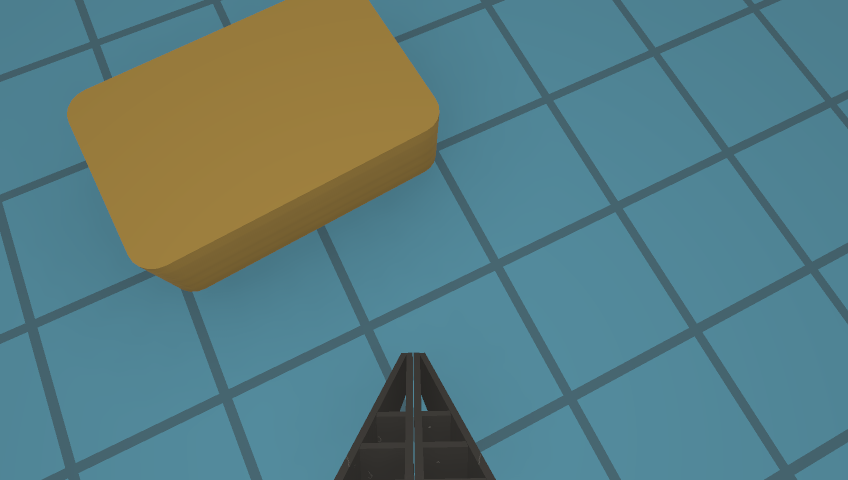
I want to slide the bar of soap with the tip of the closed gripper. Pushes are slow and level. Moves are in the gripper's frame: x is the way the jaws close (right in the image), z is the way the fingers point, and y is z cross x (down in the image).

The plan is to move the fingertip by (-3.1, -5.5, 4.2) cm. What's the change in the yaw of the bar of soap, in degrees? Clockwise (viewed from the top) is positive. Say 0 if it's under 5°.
-18

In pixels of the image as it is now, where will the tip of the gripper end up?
(307, 136)

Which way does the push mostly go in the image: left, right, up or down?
up

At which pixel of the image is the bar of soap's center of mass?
(267, 133)

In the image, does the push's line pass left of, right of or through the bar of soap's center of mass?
Right of it

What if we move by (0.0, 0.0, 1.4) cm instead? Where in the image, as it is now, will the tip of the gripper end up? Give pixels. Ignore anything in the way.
(413, 343)

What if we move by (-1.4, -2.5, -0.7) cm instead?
(354, 295)
